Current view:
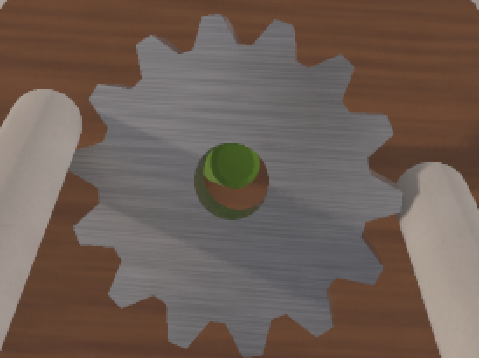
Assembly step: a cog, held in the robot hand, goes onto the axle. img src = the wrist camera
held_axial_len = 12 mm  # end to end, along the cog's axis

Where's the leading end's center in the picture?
(238, 173)
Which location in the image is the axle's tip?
(235, 162)
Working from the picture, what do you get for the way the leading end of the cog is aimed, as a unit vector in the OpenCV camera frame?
[0.14, 0.14, 0.98]
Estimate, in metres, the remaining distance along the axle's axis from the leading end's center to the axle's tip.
Hard to tell when looking along the axis: roughly 0.0010 to 0.0210 m. A look from the side would settle it.
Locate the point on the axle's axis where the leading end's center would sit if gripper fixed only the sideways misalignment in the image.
(242, 162)
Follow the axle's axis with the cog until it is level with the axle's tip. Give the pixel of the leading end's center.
(231, 172)
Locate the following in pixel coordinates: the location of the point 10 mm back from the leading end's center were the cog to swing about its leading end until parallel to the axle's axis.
(243, 174)
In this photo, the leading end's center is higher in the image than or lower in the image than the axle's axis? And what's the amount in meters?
Lower, 0.0017 m
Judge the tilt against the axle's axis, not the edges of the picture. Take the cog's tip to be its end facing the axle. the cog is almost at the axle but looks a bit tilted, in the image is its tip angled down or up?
its tip is angled up.
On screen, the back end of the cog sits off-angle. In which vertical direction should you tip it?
Up
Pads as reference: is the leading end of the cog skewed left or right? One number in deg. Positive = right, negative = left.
9
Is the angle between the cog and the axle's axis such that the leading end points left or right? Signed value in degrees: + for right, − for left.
10
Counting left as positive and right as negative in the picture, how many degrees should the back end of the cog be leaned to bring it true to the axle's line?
-10°
